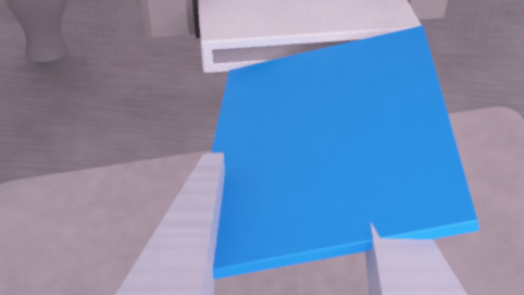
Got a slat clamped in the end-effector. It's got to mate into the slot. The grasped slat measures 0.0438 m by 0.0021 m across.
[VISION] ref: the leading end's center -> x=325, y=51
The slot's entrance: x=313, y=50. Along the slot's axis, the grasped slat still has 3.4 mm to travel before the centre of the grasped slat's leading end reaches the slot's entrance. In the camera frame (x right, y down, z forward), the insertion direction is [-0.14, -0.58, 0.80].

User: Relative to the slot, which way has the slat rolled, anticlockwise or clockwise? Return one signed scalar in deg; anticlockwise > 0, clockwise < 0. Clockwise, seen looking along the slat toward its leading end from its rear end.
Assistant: 15
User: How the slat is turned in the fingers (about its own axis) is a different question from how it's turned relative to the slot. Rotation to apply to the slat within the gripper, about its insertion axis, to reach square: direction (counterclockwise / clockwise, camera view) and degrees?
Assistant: clockwise, 15°
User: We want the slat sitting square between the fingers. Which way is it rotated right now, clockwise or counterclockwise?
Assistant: Right now it's rotated counterclockwise, by 15°.
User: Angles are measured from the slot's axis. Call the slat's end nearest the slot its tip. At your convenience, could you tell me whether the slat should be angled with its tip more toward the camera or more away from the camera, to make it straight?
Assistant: Toward
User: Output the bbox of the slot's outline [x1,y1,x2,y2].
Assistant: [212, 36, 412, 64]
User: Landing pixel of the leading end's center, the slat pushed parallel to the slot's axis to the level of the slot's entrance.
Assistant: x=322, y=44
